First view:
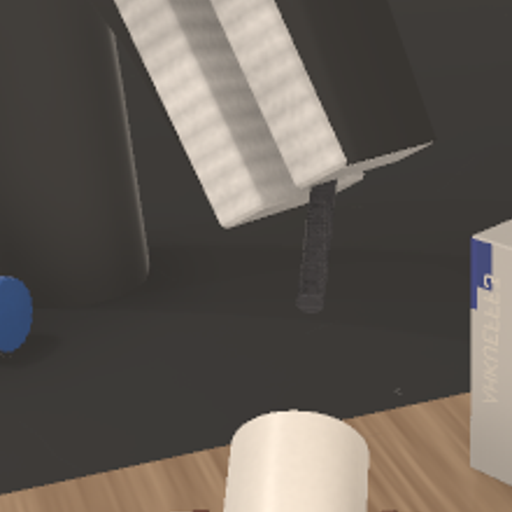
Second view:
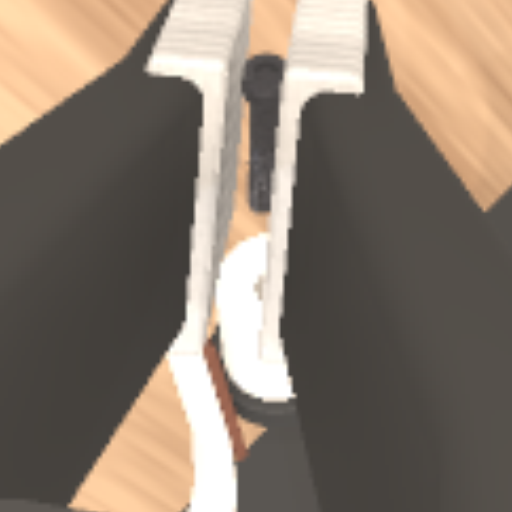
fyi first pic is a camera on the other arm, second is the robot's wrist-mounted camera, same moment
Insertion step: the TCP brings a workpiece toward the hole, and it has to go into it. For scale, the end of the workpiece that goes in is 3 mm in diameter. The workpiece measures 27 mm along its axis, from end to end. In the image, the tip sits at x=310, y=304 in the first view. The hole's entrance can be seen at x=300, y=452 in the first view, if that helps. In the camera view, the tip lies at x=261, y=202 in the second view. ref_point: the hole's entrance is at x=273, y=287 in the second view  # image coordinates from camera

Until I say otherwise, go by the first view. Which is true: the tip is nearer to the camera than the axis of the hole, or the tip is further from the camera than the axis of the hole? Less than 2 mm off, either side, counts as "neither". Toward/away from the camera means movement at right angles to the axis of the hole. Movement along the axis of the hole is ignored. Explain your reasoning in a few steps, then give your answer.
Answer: The first view: tip at x=310, y=304, hole at x=300, y=452
The second view: tip at x=261, y=202, hole at x=273, y=287
Let g be the gap along the axis, d the offset away from the first view's camera, and s the offset to the right in the first view
s ≈ -0.1 mm
In the first view it looks 15.7 mm out along the axis: 0.82 g - 0.58 d = 15.7
In the second view it looks 8.7 mm out along the axis: 0.39 g + 0.76 d + 0.51 s = 8.7
Solving: g = 20.0 mm, d = 1.2 mm
Final answer: neither
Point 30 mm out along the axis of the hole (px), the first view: x=317, y=229
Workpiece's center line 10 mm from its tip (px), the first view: x=318, y=235
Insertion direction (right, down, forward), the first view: [0.00, 0.83, -0.55]
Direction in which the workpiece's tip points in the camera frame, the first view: [-0.03, 0.85, -0.53]
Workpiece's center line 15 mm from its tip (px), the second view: x=264, y=134
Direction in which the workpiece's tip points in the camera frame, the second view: [-0.06, 0.62, 0.78]
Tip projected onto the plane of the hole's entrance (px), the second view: x=266, y=280
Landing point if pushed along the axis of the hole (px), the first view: x=298, y=459

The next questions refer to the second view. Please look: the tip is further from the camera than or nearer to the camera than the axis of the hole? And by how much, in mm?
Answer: 0.9 mm further

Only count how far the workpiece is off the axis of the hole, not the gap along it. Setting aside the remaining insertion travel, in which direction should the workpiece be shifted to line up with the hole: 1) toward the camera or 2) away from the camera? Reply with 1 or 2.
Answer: 1
